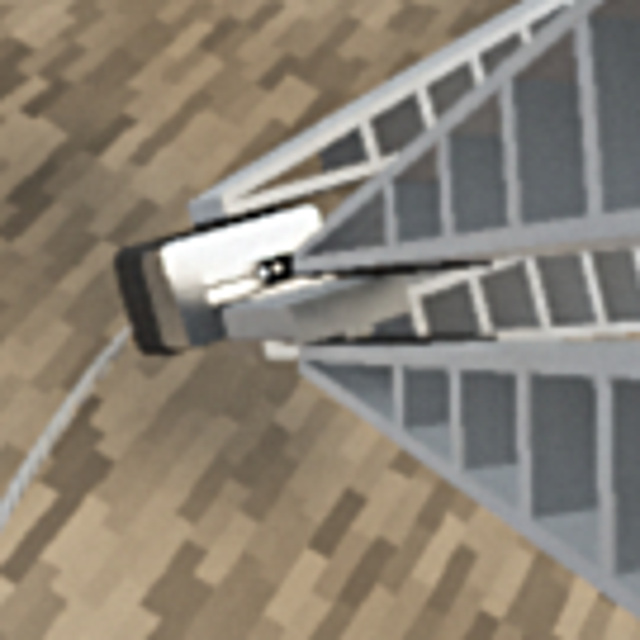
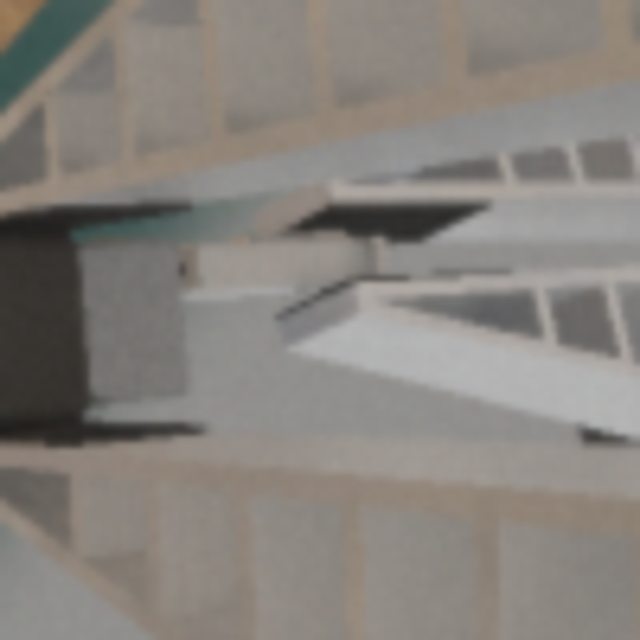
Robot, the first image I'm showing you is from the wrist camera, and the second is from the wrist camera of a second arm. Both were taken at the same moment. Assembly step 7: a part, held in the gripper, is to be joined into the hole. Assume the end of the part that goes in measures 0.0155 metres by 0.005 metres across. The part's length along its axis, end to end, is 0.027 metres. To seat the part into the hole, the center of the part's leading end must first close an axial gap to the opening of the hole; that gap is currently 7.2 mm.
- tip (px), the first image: x=271, y=310
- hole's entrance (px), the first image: x=253, y=276
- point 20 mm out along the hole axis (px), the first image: x=309, y=270
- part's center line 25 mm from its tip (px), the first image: x=347, y=307
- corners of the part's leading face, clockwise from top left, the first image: x=220, y=308, x=312, y=281, x=320, y=313, x=228, y=341
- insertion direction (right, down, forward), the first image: [-0.38, 0.01, 0.93]
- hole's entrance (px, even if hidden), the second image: x=111, y=324
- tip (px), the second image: x=154, y=274
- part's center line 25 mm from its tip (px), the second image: x=328, y=267
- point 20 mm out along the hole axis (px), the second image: x=260, y=315
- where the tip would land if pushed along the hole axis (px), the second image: x=99, y=277
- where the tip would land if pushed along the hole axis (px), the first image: x=252, y=311
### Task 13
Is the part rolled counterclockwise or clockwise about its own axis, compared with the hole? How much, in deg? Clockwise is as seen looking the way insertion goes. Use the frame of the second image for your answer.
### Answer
clockwise, 1 degree
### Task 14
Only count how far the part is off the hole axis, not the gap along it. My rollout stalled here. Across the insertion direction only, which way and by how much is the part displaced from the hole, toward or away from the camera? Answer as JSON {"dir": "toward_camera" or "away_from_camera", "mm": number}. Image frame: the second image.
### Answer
{"dir": "away_from_camera", "mm": 1.9}
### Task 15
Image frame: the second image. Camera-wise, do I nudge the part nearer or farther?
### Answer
nearer
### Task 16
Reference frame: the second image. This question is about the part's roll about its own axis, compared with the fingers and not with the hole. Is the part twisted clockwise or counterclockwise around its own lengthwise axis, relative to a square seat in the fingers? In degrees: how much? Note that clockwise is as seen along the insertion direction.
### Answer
counterclockwise, 13 degrees
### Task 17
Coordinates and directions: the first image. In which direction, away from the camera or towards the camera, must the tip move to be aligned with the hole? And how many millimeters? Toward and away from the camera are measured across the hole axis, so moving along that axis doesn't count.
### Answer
away, 0.6 mm
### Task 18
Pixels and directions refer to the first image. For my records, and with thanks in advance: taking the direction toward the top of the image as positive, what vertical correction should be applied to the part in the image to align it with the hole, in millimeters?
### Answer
+5.3 mm
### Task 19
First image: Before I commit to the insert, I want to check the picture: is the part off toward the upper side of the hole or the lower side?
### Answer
It's off toward the lower side in the picture.
